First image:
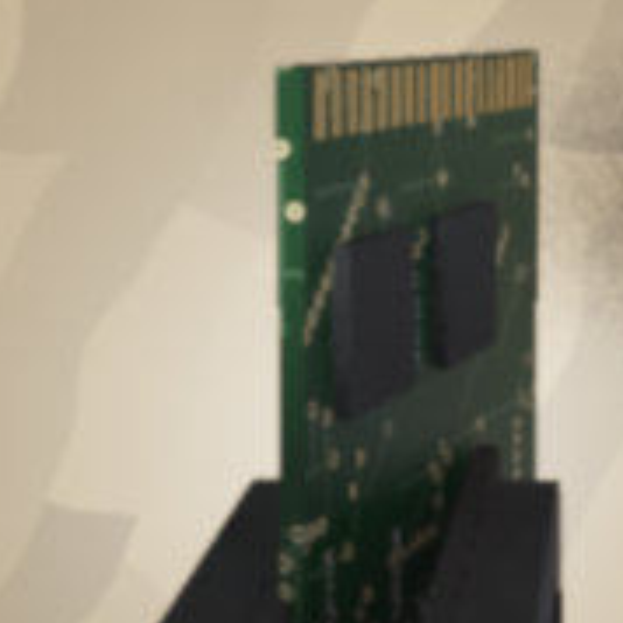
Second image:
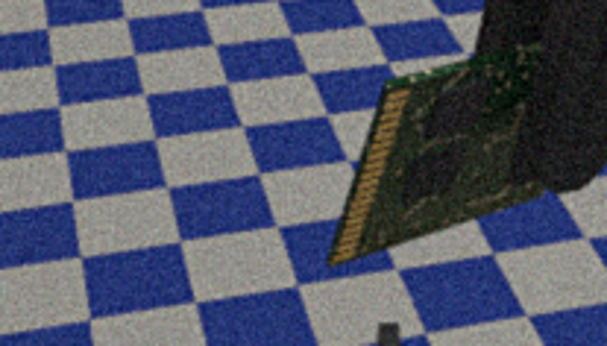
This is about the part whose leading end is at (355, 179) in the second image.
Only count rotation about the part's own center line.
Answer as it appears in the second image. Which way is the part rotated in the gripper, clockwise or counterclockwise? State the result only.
Clockwise
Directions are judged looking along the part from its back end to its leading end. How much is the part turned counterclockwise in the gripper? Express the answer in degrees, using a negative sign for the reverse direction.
15
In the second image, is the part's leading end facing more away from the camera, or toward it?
Toward
